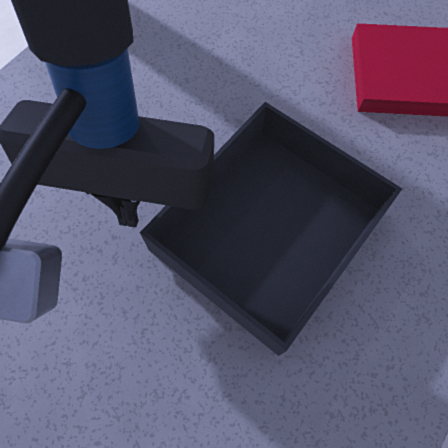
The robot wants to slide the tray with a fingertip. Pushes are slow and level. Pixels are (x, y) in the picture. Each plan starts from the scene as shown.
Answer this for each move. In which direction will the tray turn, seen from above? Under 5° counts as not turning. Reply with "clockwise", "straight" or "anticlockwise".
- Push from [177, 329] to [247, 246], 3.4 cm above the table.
straight
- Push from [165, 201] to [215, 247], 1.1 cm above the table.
anticlockwise
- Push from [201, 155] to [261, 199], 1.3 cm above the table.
clockwise
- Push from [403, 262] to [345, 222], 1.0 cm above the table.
anticlockwise
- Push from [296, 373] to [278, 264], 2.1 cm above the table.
clockwise
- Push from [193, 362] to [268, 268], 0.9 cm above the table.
anticlockwise
